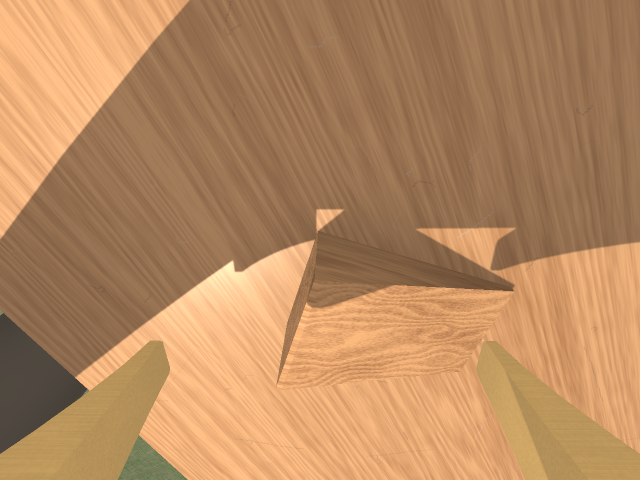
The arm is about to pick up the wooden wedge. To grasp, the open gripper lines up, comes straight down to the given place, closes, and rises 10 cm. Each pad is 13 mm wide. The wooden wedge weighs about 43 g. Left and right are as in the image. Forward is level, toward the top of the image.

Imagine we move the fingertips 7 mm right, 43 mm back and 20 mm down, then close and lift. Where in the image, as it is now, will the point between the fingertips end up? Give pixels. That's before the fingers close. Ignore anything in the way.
(338, 397)

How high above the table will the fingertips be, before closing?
18 mm

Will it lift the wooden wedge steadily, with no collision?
No

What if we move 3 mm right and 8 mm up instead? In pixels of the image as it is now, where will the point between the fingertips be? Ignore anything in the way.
(329, 376)

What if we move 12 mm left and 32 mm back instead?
(286, 423)

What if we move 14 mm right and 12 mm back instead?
(364, 383)

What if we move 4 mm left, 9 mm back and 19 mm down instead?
(311, 335)

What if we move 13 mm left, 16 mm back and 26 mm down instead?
(288, 336)

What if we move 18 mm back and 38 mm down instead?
(322, 321)
